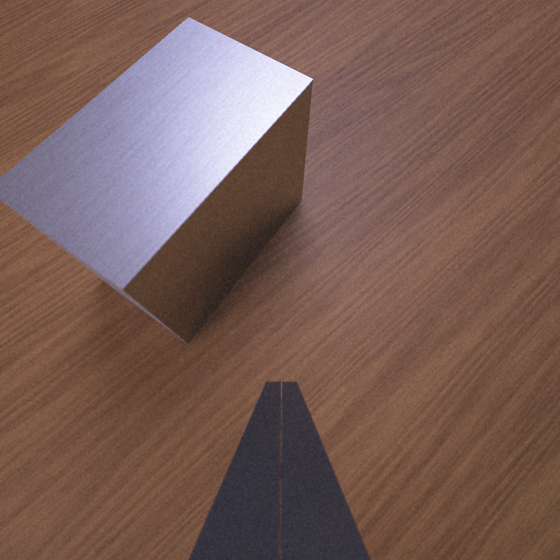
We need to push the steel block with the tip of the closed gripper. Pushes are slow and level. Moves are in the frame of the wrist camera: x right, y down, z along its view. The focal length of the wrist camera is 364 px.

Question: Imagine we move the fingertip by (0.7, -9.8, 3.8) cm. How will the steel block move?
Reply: It slides, and turns counterclockwise by about 20° (seen from above).
